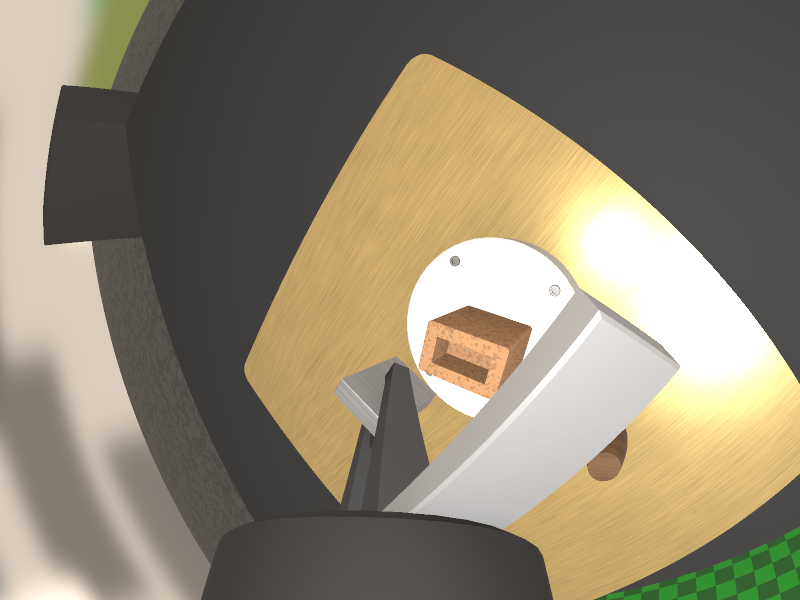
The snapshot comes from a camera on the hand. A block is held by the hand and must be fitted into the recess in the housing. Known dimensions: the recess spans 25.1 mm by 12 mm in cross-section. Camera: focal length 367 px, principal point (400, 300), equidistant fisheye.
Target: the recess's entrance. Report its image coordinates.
(460, 360)

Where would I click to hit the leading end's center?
(411, 381)

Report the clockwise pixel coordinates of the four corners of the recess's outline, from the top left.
(437, 336), (492, 357), (484, 384), (431, 362)

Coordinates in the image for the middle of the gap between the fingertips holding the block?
(387, 385)

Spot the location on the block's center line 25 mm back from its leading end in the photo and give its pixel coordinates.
(368, 405)

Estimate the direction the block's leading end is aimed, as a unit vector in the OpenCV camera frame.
[0.55, -0.11, 0.83]

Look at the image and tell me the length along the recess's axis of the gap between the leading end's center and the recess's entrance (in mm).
28.3 mm

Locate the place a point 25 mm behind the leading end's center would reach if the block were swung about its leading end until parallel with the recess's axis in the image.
(368, 407)

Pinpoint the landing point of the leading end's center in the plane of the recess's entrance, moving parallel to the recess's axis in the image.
(446, 359)

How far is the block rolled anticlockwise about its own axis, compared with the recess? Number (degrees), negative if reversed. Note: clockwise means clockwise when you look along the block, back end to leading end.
-21

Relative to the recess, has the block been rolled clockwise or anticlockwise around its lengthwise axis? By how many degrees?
clockwise, 21°

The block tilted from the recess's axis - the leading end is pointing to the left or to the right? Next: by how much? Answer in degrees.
right, 1°

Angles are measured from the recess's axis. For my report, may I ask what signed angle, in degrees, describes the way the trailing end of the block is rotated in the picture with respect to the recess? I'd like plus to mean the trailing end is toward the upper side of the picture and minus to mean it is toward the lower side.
+2°

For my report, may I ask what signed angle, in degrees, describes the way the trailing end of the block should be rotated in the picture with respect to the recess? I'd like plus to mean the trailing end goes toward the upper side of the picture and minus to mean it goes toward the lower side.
-2°

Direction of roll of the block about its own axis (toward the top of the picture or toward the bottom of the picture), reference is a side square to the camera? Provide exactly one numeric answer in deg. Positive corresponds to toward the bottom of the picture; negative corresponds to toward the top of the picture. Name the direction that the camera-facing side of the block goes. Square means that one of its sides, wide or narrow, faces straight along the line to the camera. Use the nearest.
-21
